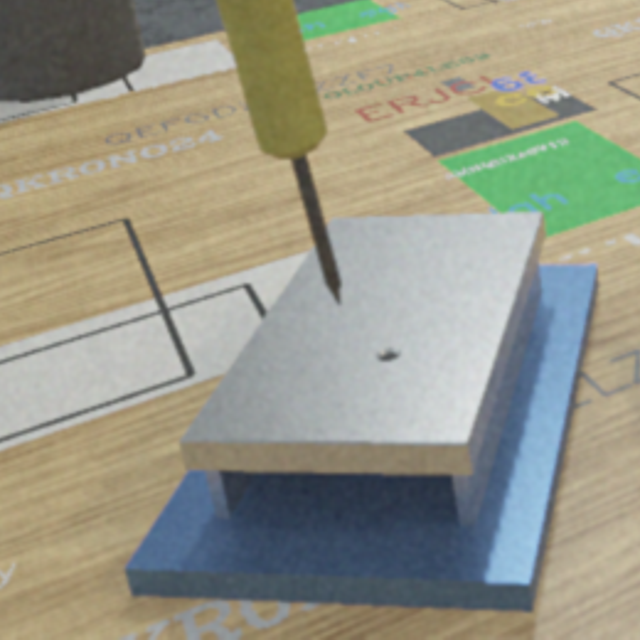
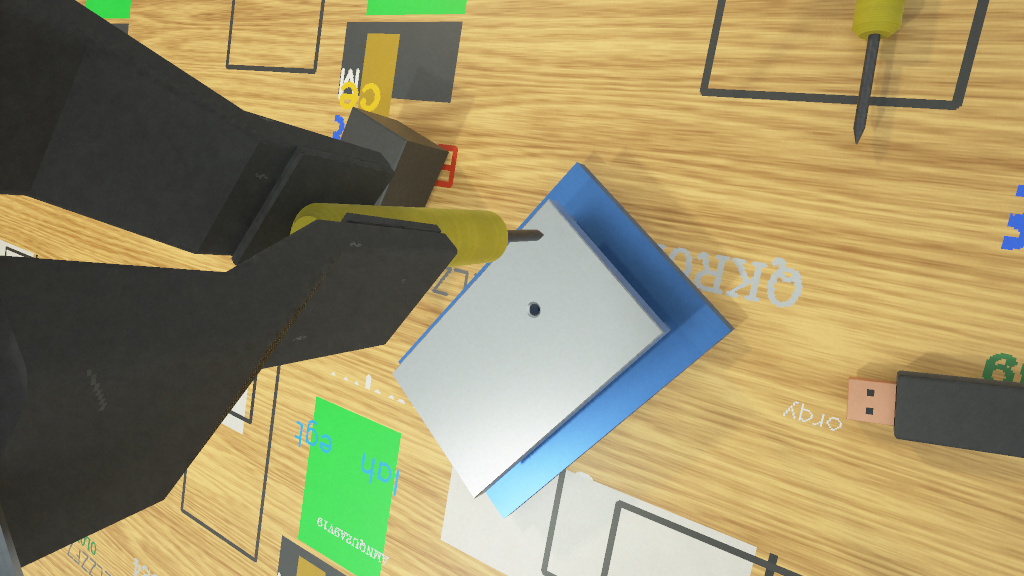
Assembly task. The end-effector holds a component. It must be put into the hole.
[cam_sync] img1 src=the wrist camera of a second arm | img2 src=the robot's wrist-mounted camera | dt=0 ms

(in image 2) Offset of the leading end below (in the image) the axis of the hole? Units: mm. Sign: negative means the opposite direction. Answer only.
-23

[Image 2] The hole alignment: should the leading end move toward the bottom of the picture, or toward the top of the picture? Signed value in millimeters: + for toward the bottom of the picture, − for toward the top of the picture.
+23

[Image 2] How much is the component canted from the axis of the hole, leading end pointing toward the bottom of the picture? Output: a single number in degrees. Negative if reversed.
-4

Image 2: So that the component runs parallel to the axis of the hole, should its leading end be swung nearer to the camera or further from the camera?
nearer

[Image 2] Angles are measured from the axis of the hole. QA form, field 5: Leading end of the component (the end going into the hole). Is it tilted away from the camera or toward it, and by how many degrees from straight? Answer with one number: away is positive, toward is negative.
4°

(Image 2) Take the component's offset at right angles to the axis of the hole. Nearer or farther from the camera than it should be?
nearer

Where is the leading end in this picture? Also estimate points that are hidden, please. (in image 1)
(339, 304)

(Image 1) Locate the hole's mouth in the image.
(388, 354)

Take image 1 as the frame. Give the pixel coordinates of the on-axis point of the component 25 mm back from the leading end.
(304, 178)

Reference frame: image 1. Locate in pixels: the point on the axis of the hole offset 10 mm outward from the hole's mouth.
(381, 312)

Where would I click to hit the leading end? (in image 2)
(543, 234)

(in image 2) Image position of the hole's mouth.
(533, 309)

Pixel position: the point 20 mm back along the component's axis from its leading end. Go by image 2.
(509, 236)

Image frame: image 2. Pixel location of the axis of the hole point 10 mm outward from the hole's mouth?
(518, 311)

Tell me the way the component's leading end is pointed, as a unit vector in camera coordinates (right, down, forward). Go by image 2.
[0.45, -0.09, 0.89]

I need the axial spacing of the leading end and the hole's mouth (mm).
30

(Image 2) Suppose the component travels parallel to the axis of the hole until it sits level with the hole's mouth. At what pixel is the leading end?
(586, 239)

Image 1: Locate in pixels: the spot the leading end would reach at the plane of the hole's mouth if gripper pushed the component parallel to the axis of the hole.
(364, 445)

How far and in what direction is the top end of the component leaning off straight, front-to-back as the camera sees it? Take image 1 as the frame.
2° away from the camera

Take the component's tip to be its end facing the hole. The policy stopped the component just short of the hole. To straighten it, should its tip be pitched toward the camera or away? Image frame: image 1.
Its tip should be pitched away from the camera.

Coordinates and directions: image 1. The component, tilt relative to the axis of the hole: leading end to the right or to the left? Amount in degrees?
5 degrees right

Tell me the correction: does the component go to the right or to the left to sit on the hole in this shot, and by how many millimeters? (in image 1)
To the right, 8 millimeters
